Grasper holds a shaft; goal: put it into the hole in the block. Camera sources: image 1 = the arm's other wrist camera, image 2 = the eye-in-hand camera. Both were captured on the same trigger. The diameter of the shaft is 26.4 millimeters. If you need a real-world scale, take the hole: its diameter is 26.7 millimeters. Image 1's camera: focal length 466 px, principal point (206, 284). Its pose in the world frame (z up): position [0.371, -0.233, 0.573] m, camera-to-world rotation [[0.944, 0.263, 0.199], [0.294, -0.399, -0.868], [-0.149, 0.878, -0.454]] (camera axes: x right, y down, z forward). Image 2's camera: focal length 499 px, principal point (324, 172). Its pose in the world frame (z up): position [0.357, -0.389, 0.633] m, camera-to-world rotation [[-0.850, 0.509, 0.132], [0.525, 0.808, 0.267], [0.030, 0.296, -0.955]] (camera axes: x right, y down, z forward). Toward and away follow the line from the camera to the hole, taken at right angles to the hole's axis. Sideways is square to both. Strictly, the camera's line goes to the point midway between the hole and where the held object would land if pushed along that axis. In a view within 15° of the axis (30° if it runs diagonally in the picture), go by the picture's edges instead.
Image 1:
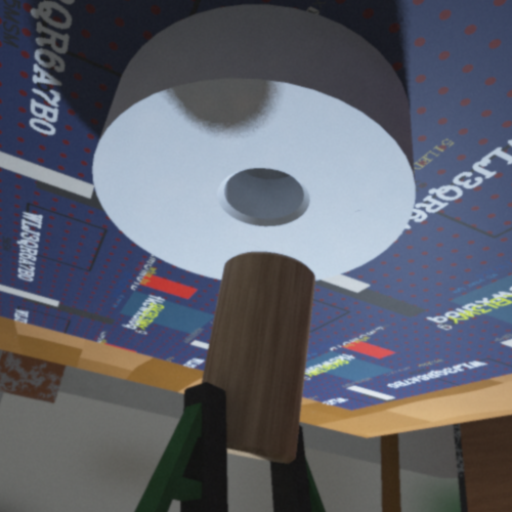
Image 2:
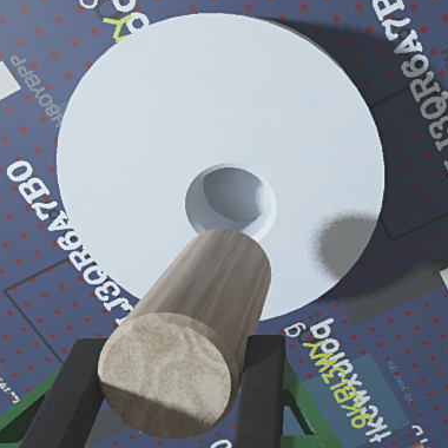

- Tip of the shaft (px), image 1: (269, 270)
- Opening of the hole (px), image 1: (262, 199)
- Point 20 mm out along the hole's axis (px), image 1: (256, 250)
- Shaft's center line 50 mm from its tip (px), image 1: (241, 450)
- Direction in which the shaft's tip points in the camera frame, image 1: [0.19, -0.91, 0.36]
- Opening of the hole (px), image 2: (230, 206)
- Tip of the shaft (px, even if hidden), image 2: (225, 271)
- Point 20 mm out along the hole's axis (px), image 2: (220, 231)
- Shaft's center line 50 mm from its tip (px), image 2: (167, 379)
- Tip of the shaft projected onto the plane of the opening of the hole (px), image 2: (239, 227)
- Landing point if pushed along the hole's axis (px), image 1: (278, 187)
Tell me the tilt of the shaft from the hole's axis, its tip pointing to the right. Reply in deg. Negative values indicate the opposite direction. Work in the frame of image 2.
5
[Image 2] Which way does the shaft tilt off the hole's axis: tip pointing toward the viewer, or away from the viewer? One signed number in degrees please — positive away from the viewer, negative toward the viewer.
4
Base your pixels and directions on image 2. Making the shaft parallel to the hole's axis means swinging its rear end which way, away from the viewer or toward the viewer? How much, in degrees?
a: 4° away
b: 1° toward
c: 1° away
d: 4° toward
a
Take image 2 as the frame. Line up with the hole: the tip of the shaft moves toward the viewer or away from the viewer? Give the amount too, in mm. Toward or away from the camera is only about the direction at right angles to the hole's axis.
Toward, 6 mm
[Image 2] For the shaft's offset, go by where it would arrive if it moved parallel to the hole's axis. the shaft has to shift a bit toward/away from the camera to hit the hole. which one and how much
toward, 6 mm
